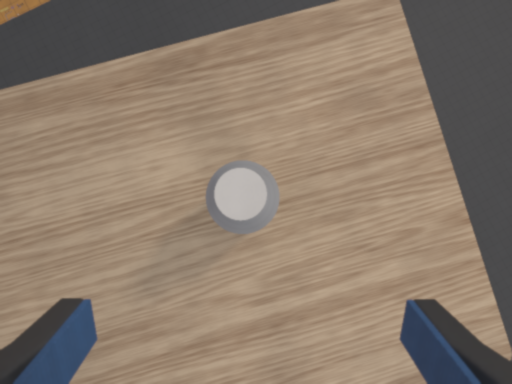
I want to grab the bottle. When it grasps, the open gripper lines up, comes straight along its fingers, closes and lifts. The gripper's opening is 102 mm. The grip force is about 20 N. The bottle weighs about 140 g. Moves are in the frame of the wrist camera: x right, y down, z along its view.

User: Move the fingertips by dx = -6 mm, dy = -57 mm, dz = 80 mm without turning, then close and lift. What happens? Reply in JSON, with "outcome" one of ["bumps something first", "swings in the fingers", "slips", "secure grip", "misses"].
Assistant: {"outcome": "secure grip"}

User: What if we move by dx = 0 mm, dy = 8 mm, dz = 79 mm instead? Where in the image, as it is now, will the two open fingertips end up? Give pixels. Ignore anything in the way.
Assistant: [166, 276] and [337, 277]

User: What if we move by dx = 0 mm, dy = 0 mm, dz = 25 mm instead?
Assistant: [127, 293] and [373, 294]

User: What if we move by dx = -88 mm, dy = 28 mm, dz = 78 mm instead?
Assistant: [16, 310] and [190, 310]
